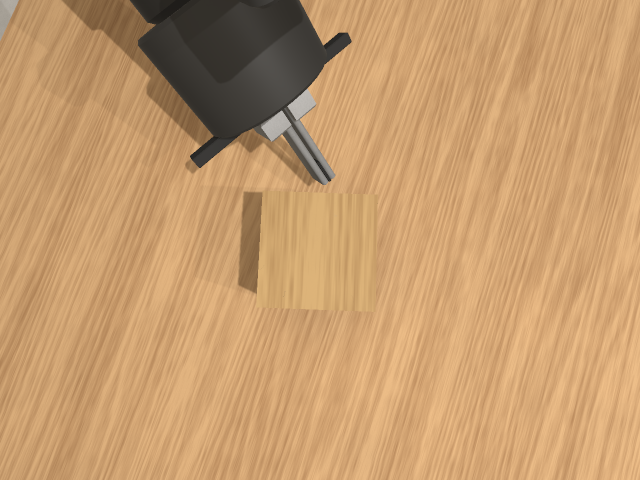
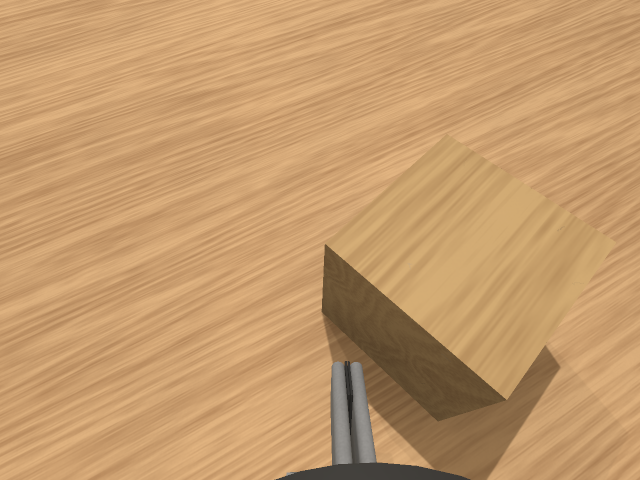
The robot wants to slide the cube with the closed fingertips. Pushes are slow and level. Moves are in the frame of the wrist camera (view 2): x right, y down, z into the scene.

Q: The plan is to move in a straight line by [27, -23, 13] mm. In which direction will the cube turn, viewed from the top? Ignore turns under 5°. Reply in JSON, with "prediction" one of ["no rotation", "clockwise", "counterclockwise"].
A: {"prediction": "no rotation"}
